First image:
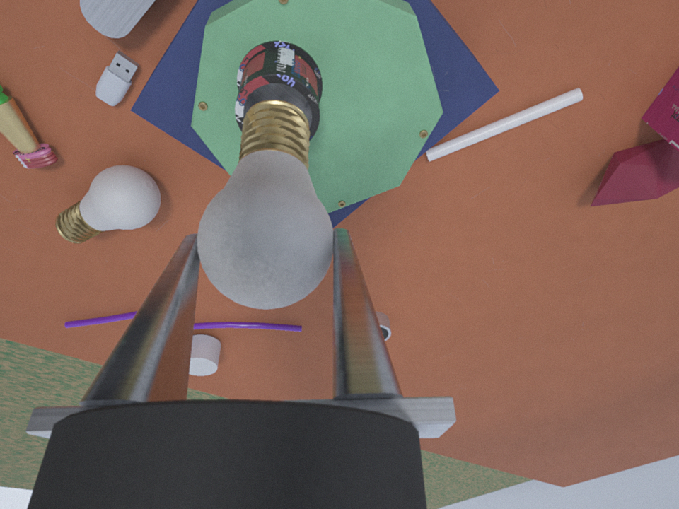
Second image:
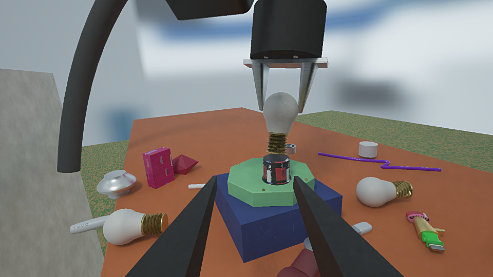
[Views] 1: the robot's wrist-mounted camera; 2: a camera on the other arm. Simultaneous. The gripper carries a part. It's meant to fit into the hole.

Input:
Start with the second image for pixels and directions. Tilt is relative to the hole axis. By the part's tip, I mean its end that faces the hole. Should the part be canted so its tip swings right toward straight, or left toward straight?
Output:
Right

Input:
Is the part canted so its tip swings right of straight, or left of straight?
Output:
Left

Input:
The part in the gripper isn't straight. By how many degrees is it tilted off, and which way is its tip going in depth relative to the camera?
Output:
12°, tip toward the camera

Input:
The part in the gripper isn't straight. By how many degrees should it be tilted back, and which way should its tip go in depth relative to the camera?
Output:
12°, tip away from the camera

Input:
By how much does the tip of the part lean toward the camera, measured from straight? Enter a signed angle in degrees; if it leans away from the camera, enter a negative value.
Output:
12°
